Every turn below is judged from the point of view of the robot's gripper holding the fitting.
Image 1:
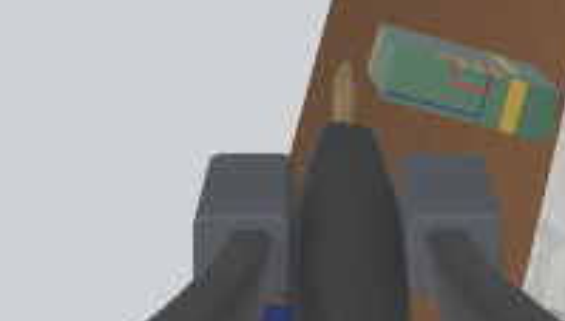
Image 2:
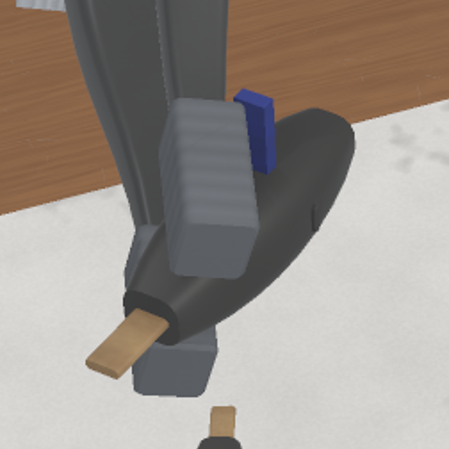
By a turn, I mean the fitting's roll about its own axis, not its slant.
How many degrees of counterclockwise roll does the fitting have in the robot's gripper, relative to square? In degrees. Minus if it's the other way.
-17.1
